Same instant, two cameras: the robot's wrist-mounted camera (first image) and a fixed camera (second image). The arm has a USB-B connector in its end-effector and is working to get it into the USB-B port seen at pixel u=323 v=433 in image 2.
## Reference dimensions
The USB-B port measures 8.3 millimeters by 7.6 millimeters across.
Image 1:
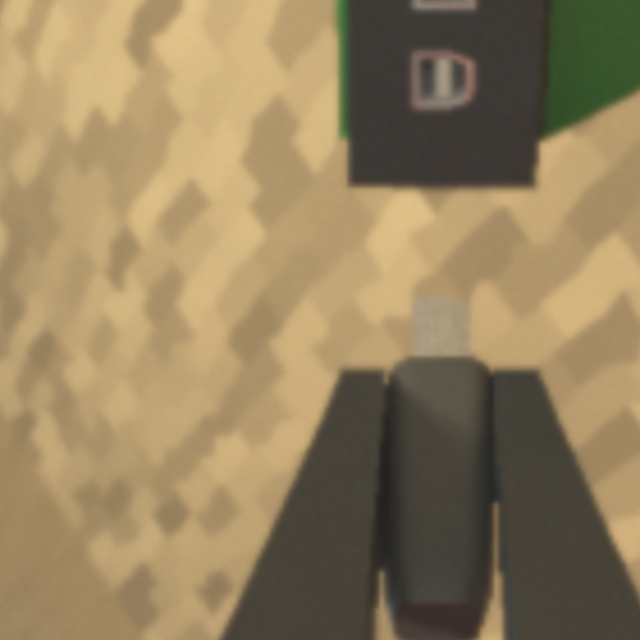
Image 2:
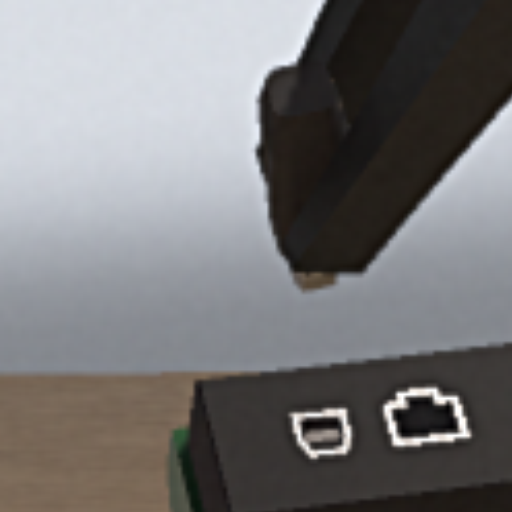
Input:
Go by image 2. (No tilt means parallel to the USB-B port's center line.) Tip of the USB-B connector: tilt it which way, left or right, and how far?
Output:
9° to the left

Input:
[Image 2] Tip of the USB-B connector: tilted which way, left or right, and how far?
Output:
9° to the right

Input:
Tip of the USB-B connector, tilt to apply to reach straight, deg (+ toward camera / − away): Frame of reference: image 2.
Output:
3°

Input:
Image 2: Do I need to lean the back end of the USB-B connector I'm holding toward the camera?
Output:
No.

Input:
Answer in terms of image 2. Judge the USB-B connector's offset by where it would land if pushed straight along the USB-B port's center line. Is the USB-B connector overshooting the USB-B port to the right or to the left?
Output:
left

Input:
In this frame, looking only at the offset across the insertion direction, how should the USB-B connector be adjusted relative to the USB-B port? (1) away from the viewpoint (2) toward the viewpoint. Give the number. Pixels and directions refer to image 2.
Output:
1
